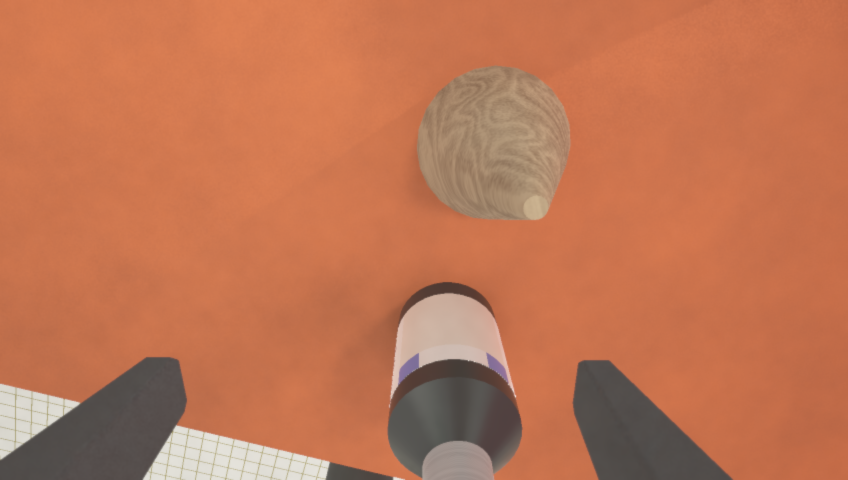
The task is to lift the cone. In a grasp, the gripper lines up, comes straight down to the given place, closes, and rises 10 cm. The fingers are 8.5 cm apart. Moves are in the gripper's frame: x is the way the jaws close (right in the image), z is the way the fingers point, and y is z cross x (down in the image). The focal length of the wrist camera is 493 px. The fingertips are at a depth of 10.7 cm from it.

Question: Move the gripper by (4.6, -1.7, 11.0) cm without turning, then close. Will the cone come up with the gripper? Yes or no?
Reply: Yes

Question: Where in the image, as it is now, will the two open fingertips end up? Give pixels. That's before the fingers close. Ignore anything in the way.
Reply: (409, 180) and (615, 181)

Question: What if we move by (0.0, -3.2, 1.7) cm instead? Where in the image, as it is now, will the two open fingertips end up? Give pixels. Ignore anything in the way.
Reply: (193, 218) and (570, 220)

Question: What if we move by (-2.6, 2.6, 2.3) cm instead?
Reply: (143, 405) and (447, 407)

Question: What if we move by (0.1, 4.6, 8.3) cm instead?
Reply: (298, 348) and (507, 349)

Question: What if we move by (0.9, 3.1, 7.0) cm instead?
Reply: (309, 333) and (537, 334)

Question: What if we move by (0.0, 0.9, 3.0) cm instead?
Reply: (236, 341) and (540, 343)

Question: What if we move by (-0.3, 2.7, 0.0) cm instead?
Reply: (188, 475) and (547, 477)
